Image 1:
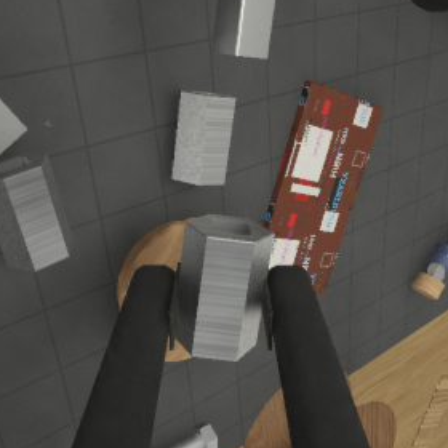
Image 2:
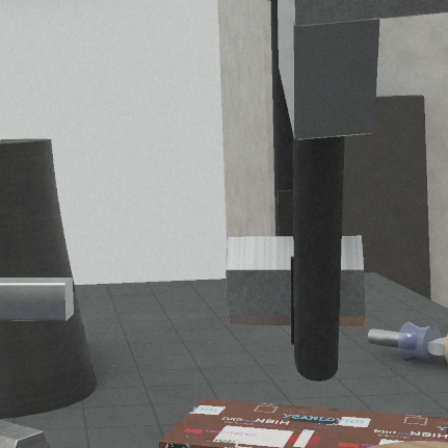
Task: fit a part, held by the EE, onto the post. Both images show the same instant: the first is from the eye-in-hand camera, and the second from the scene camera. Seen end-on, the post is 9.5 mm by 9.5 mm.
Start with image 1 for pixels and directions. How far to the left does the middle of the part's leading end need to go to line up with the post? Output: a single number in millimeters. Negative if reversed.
+2.7

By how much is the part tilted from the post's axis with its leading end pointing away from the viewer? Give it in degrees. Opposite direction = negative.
+1

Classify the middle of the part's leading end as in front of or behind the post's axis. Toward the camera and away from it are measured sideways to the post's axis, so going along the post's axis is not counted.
In front

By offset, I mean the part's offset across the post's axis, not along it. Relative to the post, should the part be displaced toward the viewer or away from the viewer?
Away from the viewer
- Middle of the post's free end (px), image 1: [239, 55]
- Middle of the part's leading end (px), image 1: [230, 227]
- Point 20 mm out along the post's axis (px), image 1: [229, 142]
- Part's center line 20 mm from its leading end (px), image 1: [219, 301]
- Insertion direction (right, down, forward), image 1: [0.11, -0.94, -0.31]
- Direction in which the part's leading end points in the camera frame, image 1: [0.13, -0.95, -0.30]
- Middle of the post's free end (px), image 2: [69, 298]
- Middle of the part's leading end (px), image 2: [229, 281]
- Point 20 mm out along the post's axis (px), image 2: [148, 298]
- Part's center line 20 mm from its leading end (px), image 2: [314, 281]
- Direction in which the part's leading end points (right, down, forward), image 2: [-0.97, 0.03, 0.25]
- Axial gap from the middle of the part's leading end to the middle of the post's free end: 40.1 mm
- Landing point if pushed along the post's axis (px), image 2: [68, 281]
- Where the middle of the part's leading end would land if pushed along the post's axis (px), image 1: [251, 57]
